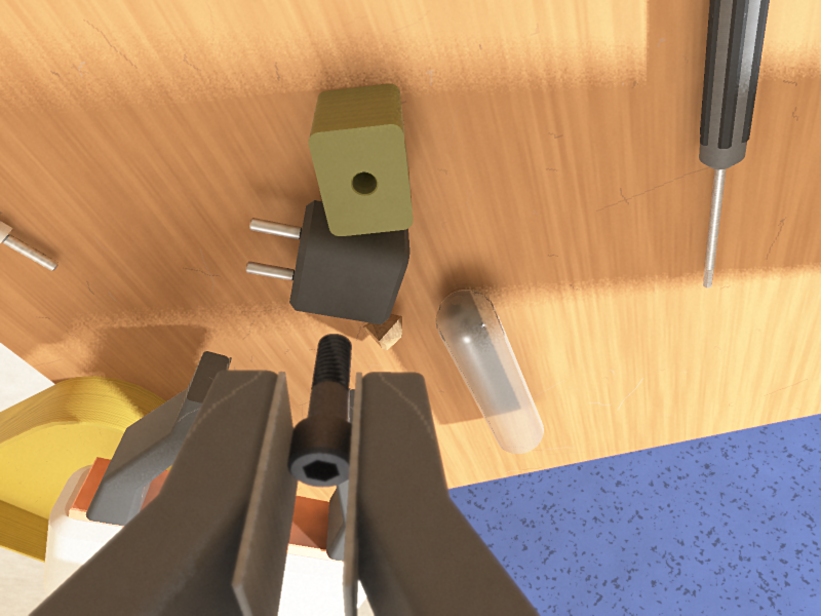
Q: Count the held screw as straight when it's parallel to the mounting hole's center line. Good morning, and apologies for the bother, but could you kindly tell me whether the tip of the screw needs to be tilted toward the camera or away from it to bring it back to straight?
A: Toward
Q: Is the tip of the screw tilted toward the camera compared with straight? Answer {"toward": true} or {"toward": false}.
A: {"toward": false}
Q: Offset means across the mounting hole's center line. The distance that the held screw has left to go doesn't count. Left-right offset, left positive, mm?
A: 4.3 mm
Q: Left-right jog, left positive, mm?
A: -4.3 mm
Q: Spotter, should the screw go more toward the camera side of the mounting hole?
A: No
